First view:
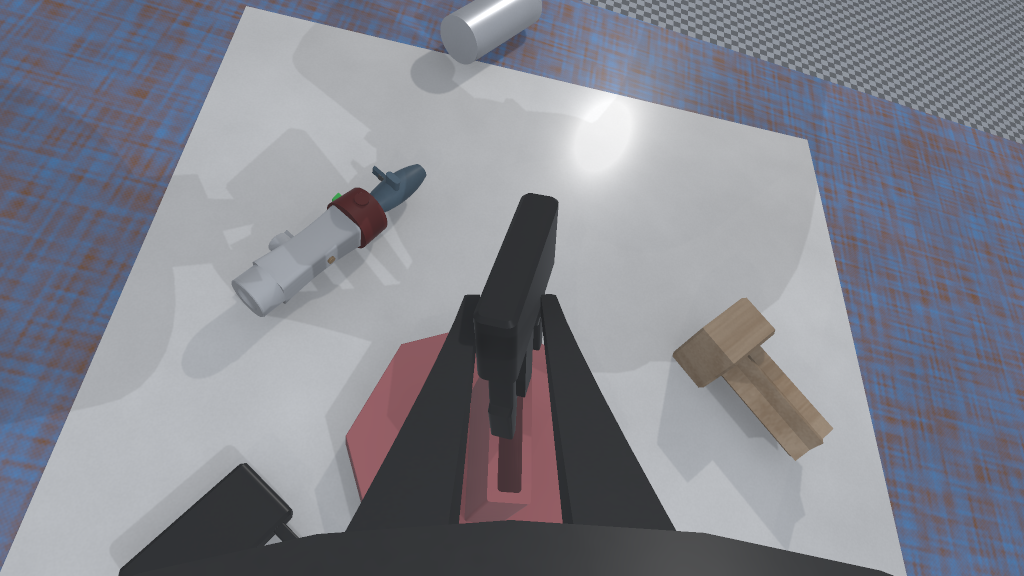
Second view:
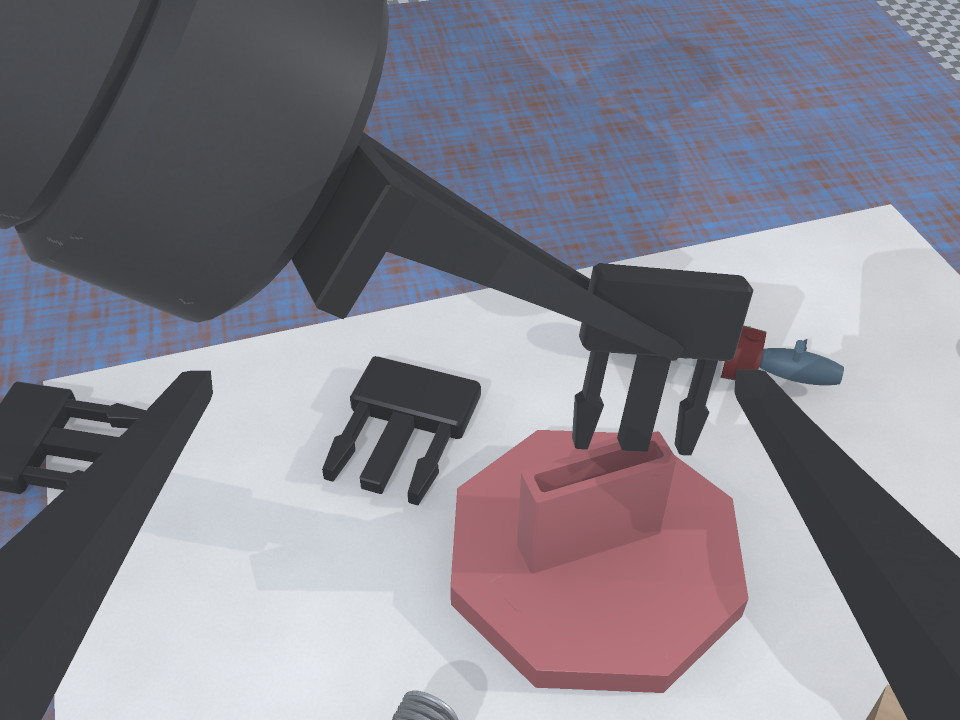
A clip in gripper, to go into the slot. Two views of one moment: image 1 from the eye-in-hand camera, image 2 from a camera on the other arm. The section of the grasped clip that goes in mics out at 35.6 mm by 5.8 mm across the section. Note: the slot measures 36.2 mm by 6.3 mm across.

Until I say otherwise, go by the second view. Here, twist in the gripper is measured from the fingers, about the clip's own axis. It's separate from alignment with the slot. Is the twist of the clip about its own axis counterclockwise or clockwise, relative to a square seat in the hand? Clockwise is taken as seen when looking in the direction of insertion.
Clockwise
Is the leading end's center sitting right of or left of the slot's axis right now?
Right
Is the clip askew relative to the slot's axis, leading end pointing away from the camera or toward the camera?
Toward
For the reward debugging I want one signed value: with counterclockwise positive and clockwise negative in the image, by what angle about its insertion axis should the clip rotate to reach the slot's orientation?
16°
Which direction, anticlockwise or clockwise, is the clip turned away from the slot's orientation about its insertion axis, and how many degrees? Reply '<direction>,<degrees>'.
clockwise,16
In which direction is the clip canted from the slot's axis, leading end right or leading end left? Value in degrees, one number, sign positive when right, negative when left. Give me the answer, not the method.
-4
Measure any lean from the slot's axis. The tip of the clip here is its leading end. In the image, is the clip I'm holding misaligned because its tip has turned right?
No
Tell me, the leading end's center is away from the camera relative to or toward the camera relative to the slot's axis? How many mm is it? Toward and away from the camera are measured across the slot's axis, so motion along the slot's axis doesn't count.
Away, 4.3 mm
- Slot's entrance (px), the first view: [511, 422]
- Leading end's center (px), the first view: [517, 385]
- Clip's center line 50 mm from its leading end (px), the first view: [519, 251]
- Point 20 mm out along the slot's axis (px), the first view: [530, 398]
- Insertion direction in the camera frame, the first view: [-0.23, 0.47, 0.85]
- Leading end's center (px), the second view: [631, 446]
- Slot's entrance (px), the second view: [599, 465]
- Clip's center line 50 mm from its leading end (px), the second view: [674, 275]
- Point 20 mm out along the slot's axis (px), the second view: [606, 416]
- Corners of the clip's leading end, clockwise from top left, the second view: [571, 436], [686, 443], [692, 455], [575, 448]
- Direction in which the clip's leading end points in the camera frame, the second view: [-0.14, 0.87, 0.47]
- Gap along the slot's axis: 5.1 mm
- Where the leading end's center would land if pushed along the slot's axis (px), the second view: [629, 458]
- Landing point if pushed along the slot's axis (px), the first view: [513, 391]
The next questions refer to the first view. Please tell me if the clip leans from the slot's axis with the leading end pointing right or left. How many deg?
Right, 13°
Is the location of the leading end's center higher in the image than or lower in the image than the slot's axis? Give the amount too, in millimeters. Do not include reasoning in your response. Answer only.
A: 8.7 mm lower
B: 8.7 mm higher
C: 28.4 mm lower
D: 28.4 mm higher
B
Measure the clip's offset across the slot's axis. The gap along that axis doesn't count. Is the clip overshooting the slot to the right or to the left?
right
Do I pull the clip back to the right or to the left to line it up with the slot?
left
